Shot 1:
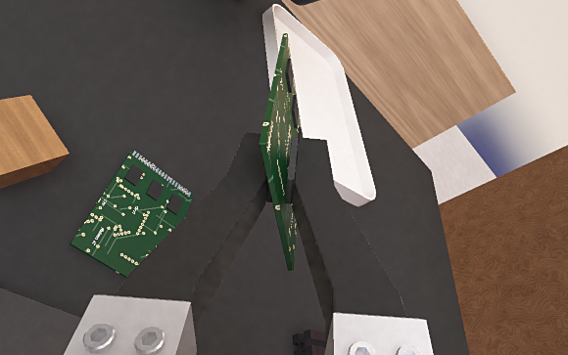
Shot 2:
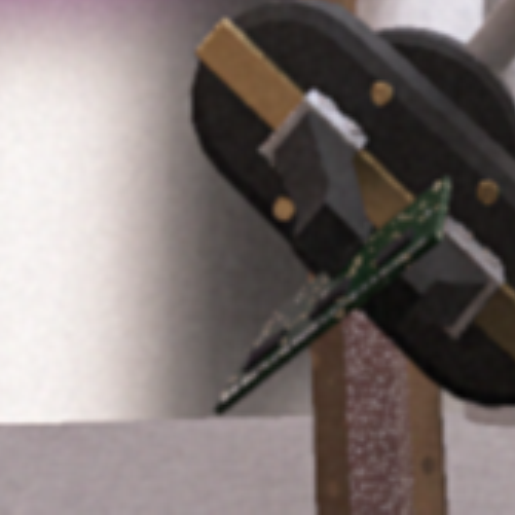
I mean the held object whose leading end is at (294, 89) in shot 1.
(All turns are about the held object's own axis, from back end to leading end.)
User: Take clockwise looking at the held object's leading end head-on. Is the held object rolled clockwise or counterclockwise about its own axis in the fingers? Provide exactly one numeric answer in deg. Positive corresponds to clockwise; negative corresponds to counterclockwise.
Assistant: 12
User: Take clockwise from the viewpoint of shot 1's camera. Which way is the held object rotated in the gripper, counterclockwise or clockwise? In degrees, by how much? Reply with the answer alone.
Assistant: 12° counterclockwise
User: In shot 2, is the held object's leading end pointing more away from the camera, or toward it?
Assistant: toward
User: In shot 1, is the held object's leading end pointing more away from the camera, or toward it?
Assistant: away
